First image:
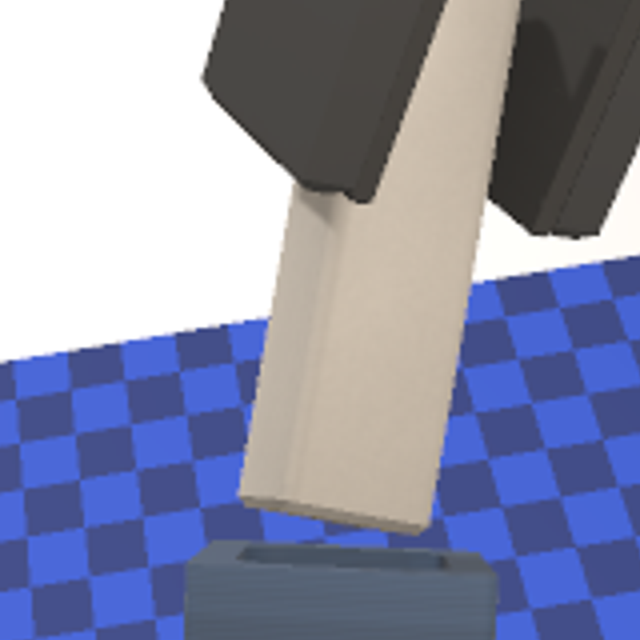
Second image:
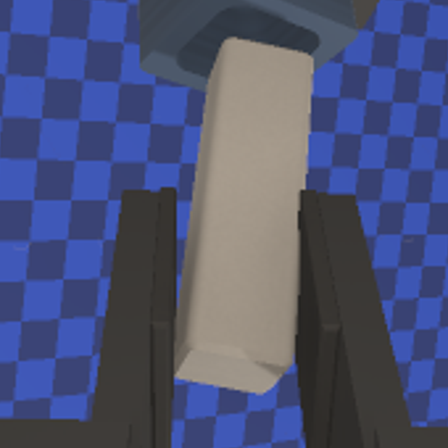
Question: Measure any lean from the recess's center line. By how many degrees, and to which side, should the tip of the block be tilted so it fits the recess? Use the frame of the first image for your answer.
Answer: 8° to the right
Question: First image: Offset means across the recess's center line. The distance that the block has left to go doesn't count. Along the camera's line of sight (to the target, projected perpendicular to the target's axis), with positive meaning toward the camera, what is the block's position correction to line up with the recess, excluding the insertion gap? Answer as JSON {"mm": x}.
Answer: {"mm": -1.1}
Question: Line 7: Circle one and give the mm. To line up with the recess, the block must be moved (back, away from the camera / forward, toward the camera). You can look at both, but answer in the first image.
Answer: Back, away from the camera, 1.1 mm
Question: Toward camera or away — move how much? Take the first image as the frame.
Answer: 1.1 mm away from the camera.
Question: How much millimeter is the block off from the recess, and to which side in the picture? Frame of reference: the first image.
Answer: 1.4 mm to the left
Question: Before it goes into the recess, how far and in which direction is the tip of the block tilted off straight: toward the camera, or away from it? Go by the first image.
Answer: 5° toward the camera
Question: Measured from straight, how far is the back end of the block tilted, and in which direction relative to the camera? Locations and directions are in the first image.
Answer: 5°, away from the camera
